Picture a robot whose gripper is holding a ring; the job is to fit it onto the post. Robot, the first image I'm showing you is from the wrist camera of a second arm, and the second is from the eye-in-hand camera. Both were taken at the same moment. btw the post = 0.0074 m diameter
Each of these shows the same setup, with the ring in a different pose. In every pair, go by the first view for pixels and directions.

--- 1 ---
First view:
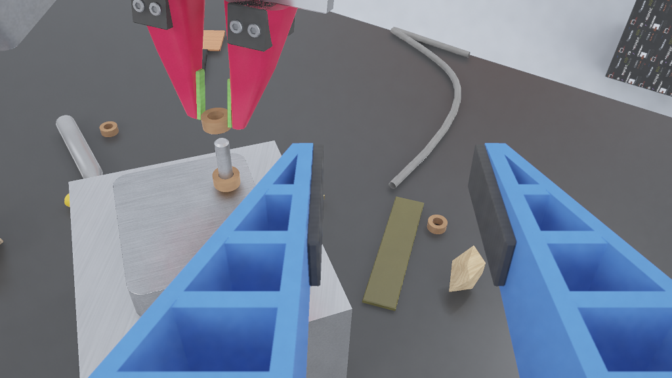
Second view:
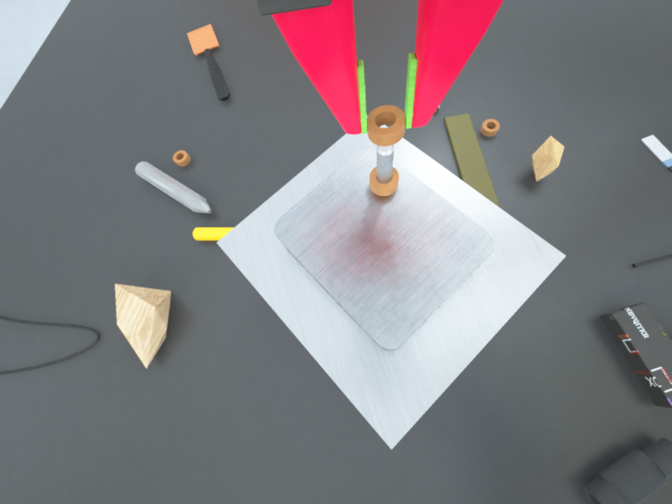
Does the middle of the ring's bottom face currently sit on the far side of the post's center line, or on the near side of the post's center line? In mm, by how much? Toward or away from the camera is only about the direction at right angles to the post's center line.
1.1 mm to the near side
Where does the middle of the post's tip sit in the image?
(221, 141)
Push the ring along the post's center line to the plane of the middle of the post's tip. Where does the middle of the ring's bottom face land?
(219, 142)

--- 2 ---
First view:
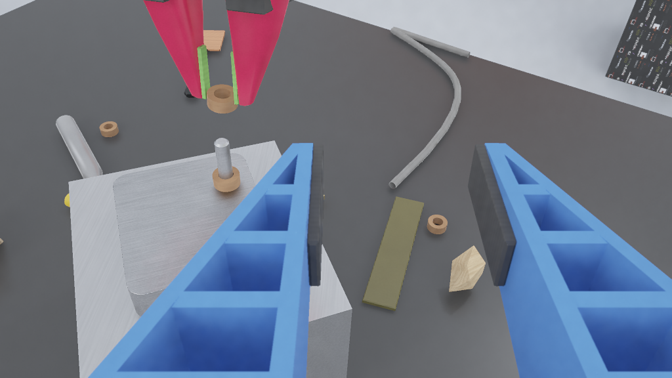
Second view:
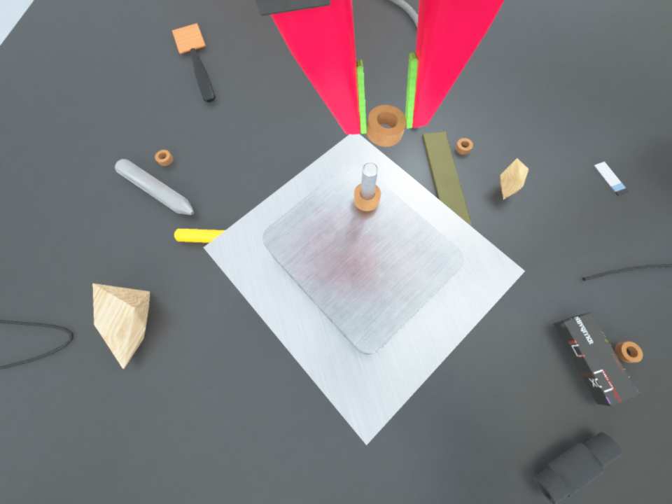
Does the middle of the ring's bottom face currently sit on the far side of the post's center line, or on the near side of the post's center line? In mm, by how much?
2.3 mm to the near side
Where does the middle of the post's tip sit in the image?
(221, 141)
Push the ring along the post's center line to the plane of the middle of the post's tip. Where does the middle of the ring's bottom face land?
(227, 143)

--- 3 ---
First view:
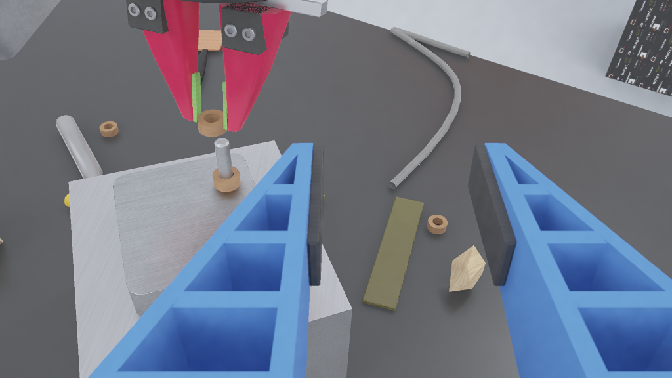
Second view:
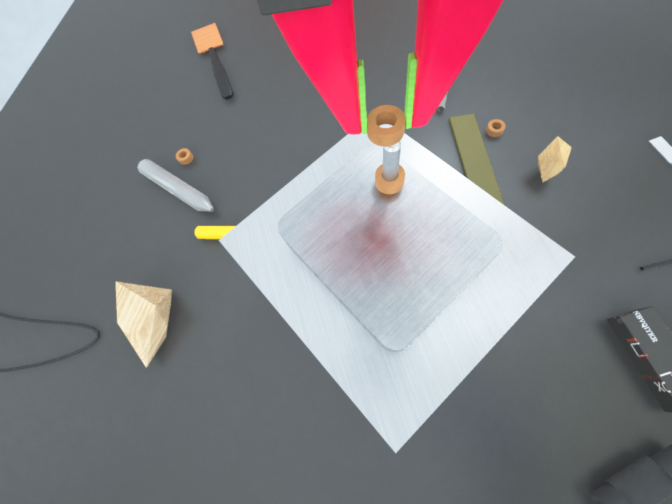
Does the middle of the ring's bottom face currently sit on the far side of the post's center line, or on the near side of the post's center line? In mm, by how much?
0.9 mm to the far side
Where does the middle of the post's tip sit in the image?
(221, 141)
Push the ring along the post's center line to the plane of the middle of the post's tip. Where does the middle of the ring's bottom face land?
(215, 140)
